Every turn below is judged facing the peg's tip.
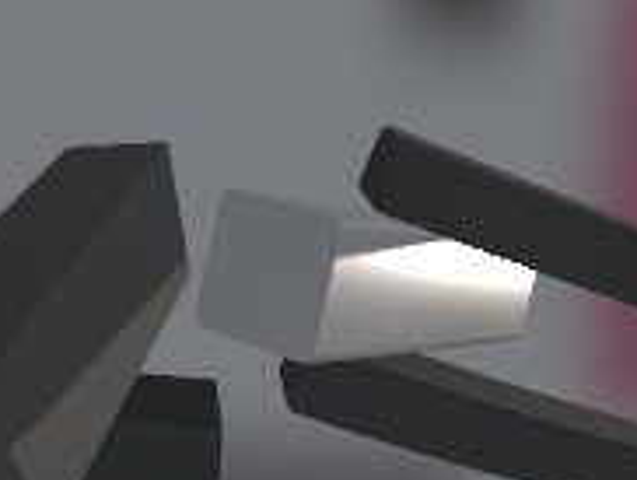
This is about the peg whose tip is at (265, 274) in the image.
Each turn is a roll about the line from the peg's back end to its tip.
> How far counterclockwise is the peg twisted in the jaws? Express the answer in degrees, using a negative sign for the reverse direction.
11
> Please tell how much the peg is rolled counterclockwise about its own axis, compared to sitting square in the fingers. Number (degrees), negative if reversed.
11
